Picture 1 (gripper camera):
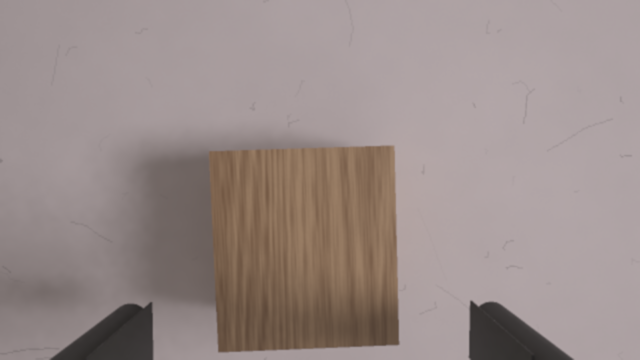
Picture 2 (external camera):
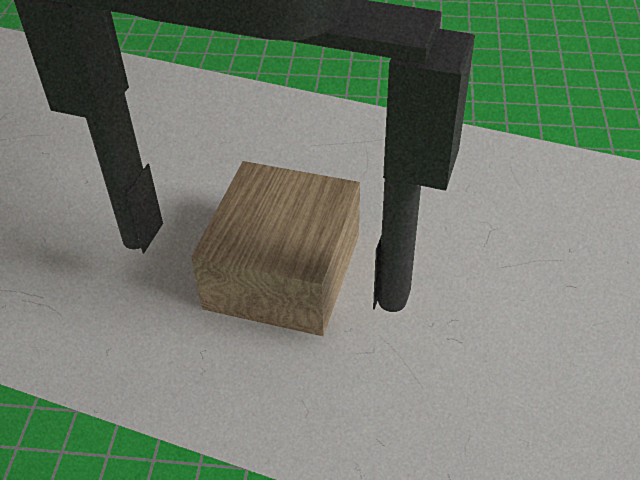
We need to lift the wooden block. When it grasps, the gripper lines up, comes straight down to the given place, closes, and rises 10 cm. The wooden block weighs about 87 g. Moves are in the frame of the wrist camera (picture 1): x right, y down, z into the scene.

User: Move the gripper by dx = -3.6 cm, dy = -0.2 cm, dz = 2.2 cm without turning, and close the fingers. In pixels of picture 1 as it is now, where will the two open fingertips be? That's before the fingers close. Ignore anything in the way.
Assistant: [84, 302] and [354, 301]

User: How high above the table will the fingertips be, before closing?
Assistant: 1.2 cm

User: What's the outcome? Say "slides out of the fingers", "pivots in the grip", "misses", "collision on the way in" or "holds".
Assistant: collision on the way in
